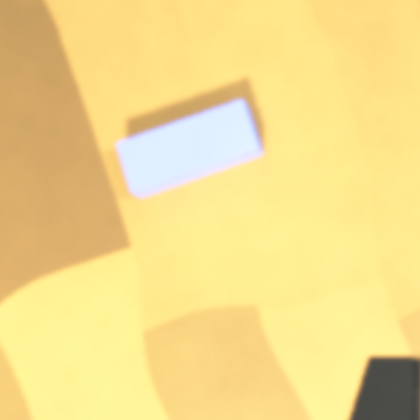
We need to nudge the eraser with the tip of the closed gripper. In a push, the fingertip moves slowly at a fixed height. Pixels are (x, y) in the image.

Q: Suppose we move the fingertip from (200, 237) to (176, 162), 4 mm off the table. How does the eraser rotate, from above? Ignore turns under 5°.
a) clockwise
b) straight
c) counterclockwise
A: a
